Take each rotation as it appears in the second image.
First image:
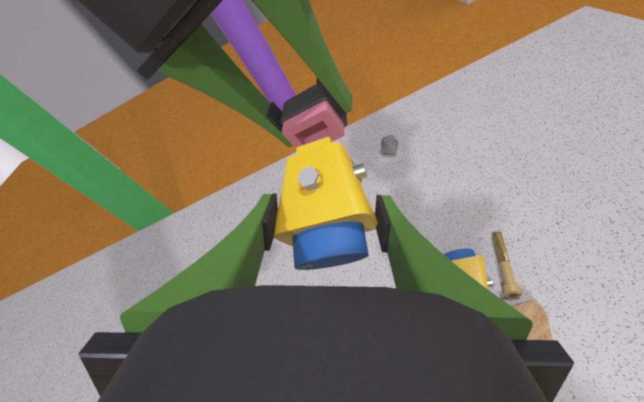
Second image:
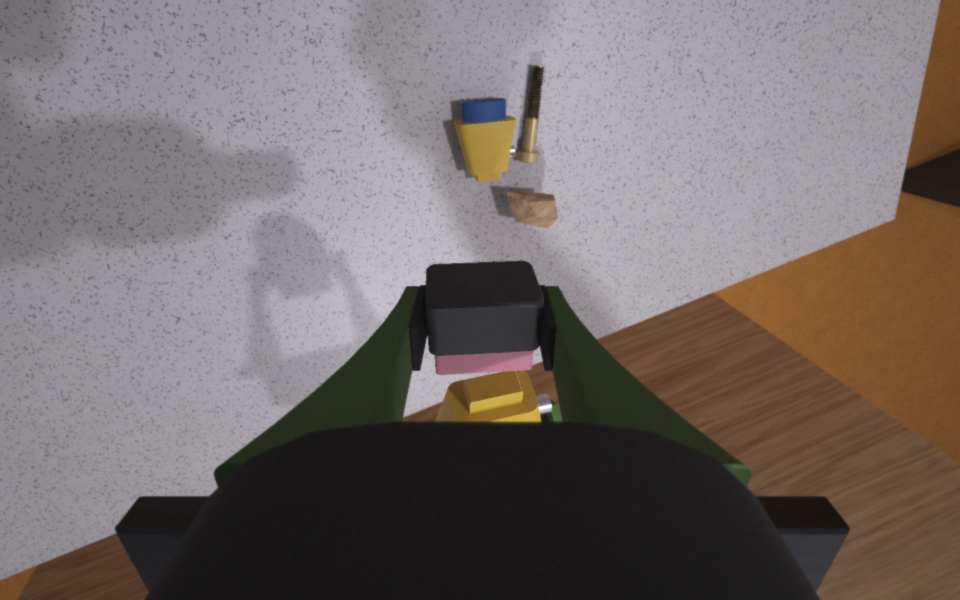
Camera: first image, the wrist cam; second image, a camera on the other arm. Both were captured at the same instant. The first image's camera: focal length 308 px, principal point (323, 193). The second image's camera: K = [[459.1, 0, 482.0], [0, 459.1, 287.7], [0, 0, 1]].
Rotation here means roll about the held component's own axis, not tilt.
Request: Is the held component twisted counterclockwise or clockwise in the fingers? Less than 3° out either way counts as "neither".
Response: Clockwise

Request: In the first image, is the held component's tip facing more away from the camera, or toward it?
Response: Away

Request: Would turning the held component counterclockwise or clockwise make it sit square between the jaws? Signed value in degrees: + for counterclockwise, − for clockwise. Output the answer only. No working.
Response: +22.0
